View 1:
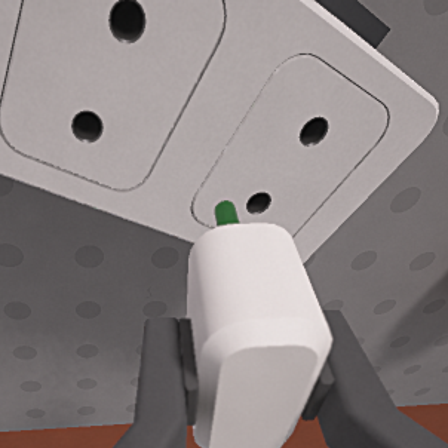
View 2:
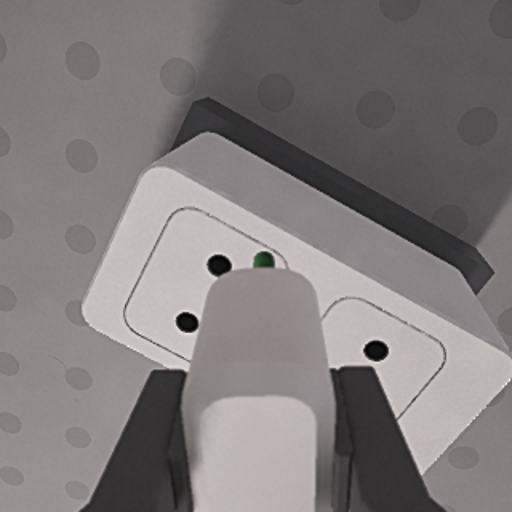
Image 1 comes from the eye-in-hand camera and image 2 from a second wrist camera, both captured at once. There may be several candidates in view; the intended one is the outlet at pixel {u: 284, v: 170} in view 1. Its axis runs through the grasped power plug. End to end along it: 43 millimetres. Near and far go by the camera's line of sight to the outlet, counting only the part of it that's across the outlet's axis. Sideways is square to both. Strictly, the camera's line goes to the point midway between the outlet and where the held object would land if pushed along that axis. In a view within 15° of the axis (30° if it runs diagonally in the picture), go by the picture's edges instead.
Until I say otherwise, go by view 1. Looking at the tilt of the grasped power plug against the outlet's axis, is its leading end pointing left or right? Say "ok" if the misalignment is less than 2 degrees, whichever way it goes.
Right
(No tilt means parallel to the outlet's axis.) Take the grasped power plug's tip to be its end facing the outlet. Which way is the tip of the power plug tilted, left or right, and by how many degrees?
Right, 3.8 degrees
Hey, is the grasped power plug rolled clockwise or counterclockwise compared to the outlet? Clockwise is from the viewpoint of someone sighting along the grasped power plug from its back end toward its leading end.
Counterclockwise
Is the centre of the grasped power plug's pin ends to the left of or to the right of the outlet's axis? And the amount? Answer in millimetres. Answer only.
Left, 19.6 mm
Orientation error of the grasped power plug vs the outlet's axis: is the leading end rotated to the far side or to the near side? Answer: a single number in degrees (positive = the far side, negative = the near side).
6.3
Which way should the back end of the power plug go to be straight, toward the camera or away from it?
Away from the camera, by 6.3°.
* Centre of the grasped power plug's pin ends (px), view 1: (220,246)
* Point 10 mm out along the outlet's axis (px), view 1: (299,194)
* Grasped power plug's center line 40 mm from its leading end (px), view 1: (251,394)
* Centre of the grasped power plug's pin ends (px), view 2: (265,298)
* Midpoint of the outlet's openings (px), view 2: (202,295)
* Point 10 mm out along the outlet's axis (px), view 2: (191,316)
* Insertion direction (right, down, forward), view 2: [0.11, -0.31, 0.95]
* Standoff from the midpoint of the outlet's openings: 14.6 mm
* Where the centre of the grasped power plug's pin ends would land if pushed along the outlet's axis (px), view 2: (272,268)
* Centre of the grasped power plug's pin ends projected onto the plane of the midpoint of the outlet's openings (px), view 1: (206,208)
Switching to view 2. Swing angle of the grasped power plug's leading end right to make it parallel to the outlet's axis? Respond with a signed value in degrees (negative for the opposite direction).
7.3
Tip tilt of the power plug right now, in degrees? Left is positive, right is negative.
+7.3°
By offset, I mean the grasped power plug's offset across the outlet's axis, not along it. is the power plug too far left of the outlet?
no
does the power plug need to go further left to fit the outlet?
yes
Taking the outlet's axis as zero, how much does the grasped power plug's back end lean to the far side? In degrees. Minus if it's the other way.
1.1
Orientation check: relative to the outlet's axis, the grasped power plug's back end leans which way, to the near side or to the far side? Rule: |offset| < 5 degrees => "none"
none
